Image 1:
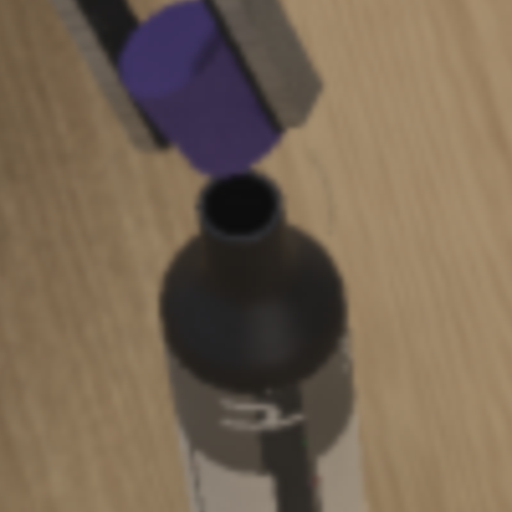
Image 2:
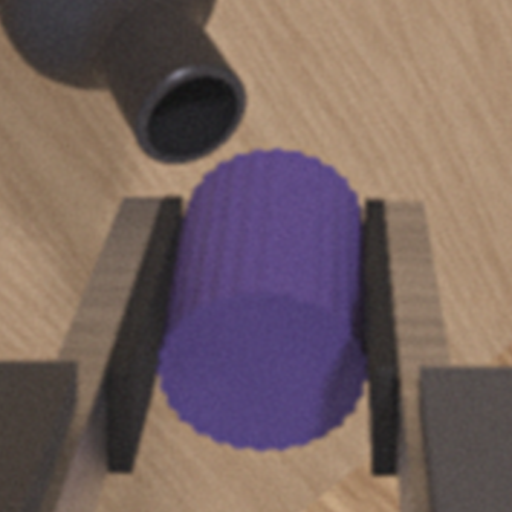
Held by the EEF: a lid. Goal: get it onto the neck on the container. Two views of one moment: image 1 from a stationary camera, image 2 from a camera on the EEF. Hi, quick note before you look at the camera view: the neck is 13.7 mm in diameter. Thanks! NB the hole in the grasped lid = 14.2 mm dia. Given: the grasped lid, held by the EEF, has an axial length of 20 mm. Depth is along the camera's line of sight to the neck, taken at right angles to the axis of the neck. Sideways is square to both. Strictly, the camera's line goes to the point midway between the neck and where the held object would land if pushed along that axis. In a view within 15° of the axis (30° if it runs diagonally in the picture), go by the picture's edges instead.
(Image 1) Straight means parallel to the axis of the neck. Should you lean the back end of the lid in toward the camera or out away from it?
toward

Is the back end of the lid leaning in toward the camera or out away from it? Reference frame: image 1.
away

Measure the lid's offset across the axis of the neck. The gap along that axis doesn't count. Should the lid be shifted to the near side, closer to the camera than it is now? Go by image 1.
Yes

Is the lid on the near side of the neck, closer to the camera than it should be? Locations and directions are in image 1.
No

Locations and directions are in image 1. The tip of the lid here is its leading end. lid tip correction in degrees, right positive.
-25

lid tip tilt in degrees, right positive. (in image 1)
25
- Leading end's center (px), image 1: (239, 128)
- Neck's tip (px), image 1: (240, 204)
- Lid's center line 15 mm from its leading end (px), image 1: (188, 66)
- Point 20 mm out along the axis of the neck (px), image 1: (231, 134)
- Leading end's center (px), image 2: (274, 222)
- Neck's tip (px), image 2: (193, 117)
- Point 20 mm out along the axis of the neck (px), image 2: (264, 232)
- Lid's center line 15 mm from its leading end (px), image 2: (265, 333)
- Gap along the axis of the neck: 20.1 mm
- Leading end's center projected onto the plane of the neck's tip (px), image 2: (201, 107)
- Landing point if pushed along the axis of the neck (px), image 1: (248, 199)

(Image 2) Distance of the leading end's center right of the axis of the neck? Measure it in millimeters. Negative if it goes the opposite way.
1.4

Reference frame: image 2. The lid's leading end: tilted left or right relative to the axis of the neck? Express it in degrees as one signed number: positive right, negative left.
23

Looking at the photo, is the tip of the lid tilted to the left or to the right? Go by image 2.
To the right.

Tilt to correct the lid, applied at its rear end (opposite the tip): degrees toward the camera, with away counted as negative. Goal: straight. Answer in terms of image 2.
-16°

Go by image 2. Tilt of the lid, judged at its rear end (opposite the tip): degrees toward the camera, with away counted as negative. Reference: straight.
16°
